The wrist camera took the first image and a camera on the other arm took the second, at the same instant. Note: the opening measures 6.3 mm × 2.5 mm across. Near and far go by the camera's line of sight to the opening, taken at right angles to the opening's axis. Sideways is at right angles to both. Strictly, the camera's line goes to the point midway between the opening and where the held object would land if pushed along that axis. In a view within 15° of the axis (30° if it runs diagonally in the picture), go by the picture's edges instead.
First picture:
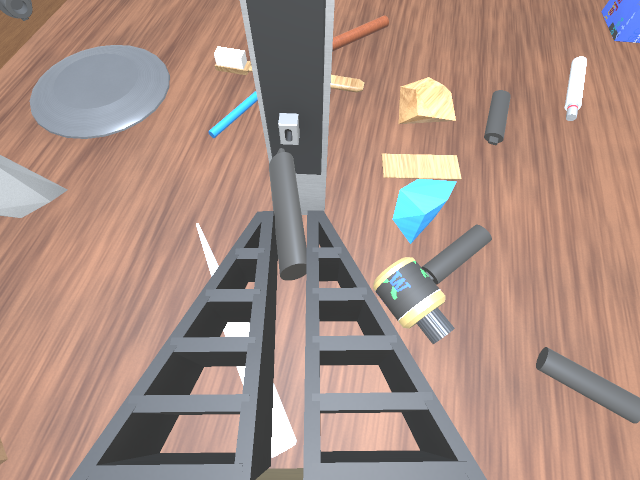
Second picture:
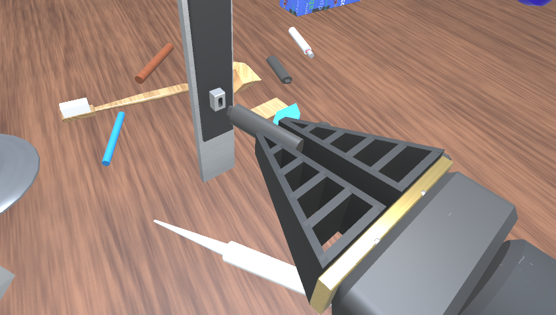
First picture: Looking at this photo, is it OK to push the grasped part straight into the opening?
No. Tilt the grasped part's back end 11° left and 4° farther from the camera, pivoting on its tip. Turn it 25° counterclockwise, as seen from its back end. Move the grasped part 2.4 mm right and 2.3 mm farther from the camera. Then push it straight in.

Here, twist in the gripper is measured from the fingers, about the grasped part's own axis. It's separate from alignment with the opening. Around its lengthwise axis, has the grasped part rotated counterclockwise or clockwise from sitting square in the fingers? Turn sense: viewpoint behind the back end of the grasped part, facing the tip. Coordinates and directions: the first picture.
clockwise
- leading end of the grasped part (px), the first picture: (279, 153)
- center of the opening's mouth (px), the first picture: (288, 135)
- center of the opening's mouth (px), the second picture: (220, 102)
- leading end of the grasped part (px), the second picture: (228, 110)
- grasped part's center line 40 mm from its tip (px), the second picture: (285, 142)
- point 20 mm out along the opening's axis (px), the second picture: (240, 120)
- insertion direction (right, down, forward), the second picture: [-0.63, -0.59, 0.50]
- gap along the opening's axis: 11.7 mm
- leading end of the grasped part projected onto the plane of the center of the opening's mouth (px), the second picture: (217, 99)
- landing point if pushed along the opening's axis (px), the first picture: (283, 130)

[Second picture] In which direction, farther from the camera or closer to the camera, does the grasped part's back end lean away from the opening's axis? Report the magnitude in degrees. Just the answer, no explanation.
farther, 5°

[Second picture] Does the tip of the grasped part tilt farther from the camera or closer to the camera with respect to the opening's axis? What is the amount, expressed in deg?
closer, 5°
